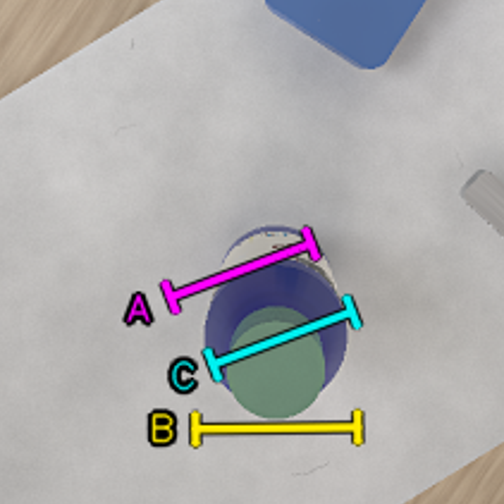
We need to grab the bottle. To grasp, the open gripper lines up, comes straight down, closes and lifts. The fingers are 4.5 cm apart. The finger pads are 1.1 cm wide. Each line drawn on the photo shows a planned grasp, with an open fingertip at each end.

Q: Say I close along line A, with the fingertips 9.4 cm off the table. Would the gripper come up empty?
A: Yes.
